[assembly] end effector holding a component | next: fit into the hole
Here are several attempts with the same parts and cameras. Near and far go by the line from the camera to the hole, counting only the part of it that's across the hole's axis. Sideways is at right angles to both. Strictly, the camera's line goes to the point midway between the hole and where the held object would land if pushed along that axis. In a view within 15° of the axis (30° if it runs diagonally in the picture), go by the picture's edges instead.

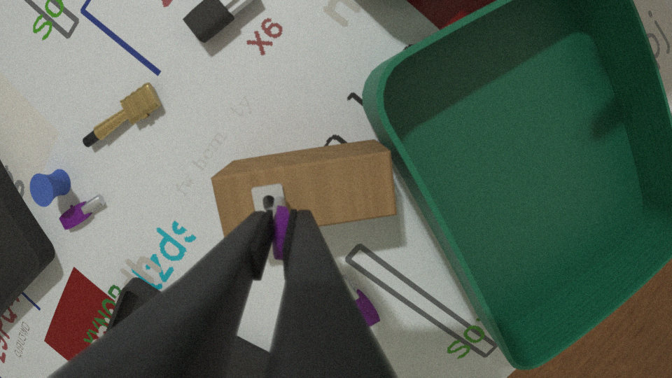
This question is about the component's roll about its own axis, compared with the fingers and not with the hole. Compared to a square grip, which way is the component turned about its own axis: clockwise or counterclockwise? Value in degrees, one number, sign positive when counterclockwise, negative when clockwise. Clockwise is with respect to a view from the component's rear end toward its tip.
-12
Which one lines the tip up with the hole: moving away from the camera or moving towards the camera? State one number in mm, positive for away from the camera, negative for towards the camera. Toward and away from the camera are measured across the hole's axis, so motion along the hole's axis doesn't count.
2
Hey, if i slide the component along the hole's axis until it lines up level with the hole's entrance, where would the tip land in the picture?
(279, 202)
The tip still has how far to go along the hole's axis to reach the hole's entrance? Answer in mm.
2 mm

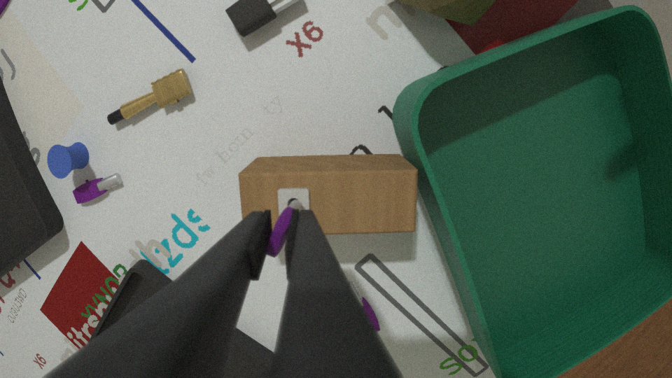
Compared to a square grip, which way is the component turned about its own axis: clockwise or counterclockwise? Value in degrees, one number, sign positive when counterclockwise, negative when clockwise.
-21
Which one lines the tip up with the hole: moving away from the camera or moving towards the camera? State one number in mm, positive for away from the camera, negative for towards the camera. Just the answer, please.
1
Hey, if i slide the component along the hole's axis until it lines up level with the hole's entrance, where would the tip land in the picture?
(296, 204)
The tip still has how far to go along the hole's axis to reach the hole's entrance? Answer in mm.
4 mm

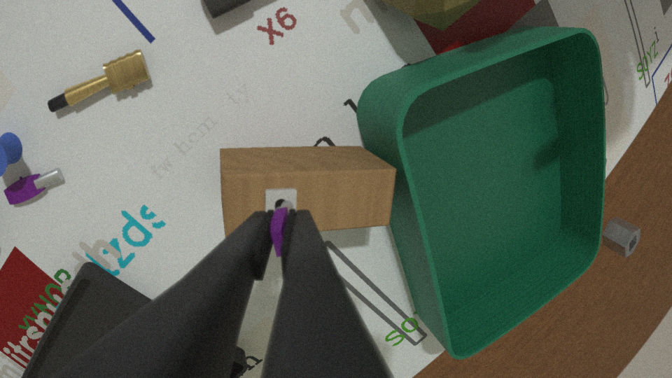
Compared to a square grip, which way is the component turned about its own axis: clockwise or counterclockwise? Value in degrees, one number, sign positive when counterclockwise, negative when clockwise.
9
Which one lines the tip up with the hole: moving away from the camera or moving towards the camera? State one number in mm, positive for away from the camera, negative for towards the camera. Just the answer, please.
-1
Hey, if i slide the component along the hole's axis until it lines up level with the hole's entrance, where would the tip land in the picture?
(286, 206)
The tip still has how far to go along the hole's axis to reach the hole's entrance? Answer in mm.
2 mm

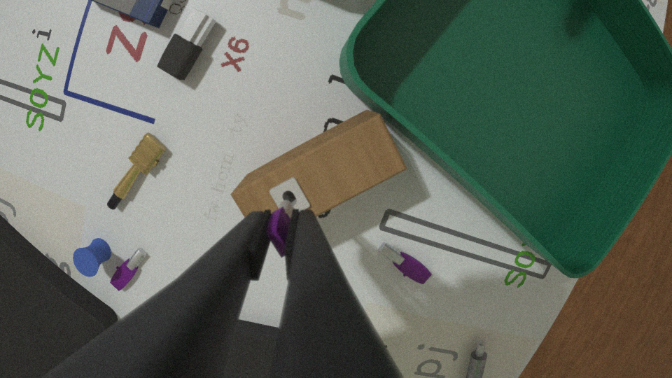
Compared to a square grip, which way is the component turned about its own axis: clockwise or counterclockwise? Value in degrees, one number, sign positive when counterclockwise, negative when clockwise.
27
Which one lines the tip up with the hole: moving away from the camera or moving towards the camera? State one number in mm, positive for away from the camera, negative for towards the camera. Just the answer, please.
0
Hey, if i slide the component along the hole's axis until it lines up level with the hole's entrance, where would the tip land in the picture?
(289, 198)
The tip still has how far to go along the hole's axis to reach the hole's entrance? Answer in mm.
12 mm

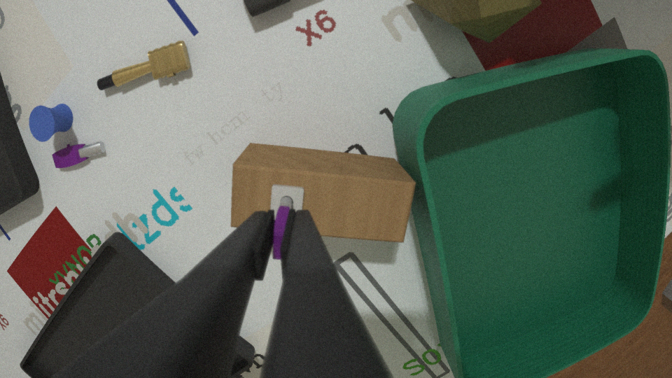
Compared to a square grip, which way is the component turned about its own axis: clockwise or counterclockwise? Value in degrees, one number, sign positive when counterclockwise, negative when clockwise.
-8
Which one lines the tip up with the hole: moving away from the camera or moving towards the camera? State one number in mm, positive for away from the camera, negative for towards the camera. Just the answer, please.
0
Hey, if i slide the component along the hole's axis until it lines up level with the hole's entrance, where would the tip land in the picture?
(286, 204)
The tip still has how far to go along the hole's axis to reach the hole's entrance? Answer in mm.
0 mm

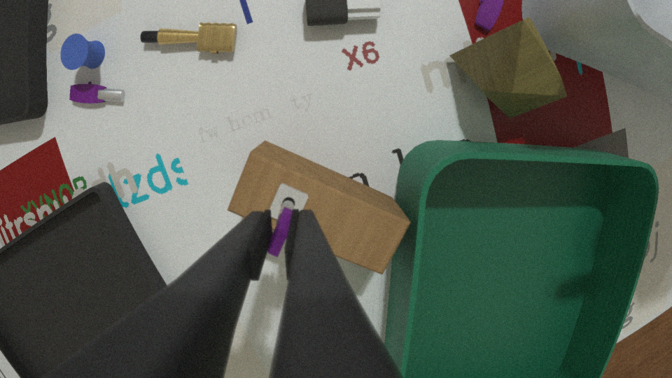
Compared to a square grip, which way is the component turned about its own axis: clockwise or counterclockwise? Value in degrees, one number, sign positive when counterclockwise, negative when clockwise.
-26
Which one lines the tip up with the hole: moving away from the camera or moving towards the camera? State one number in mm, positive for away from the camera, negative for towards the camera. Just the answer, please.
0
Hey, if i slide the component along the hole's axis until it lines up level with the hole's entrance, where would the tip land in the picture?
(287, 205)
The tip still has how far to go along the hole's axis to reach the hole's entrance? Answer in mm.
4 mm

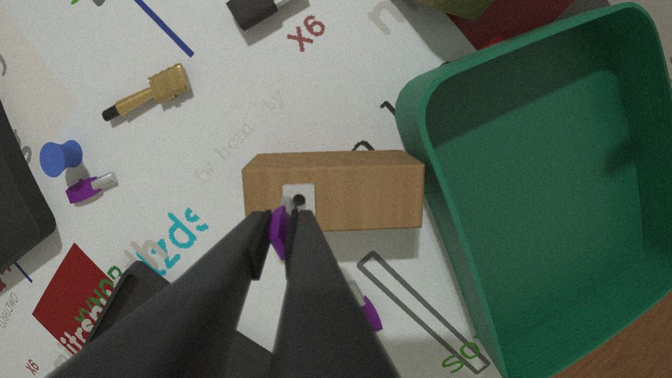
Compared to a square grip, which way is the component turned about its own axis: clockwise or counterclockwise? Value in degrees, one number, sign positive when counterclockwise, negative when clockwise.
24
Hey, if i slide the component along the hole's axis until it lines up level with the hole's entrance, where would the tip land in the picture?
(287, 202)
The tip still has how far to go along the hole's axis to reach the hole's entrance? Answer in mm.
0 mm

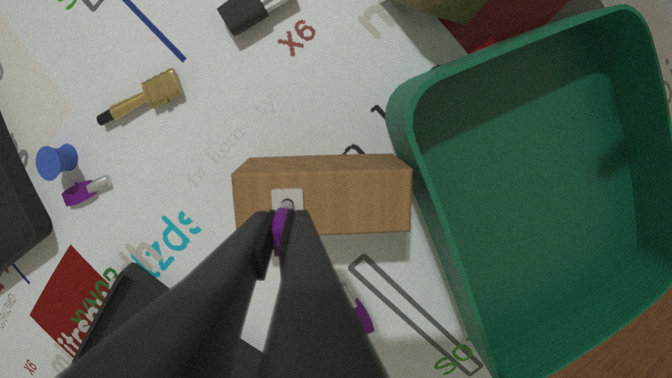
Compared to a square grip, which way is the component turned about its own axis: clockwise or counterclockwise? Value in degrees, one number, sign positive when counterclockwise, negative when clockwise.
0
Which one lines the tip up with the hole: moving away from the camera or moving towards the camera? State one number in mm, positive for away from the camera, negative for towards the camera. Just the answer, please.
0
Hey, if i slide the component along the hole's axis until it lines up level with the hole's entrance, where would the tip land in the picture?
(287, 207)
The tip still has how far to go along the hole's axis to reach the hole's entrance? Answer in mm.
2 mm
